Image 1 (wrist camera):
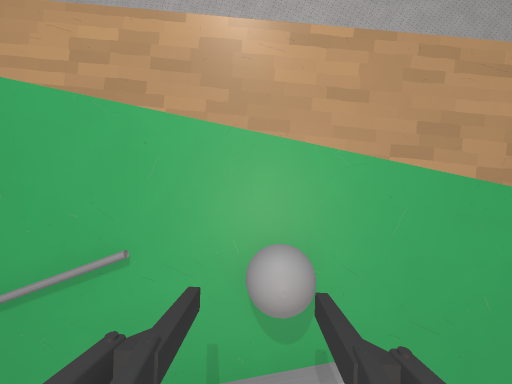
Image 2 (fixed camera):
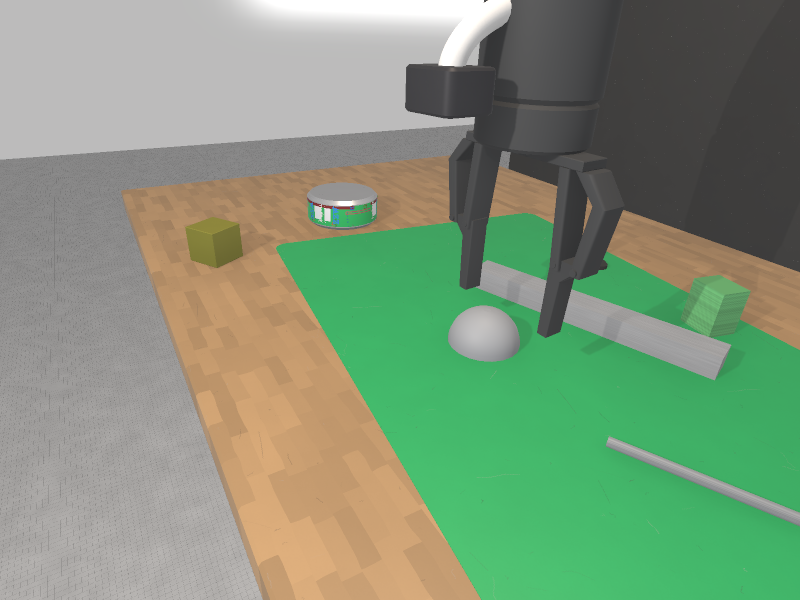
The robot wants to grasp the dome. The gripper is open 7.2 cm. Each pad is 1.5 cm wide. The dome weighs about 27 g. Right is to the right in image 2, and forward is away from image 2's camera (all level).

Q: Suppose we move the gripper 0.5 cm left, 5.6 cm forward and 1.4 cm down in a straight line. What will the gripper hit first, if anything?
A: Nothing
